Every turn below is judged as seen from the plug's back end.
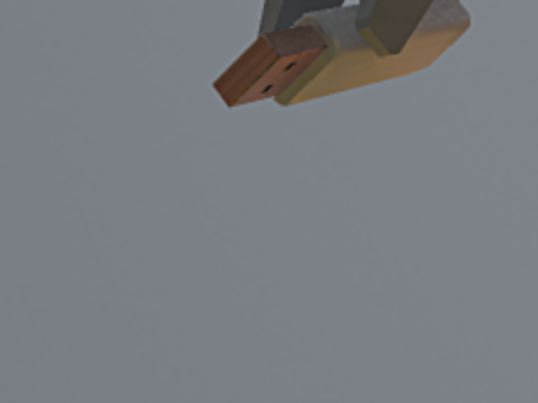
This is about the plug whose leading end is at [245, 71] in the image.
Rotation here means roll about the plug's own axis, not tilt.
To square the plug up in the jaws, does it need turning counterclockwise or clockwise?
Counterclockwise
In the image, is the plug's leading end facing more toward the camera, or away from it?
Toward
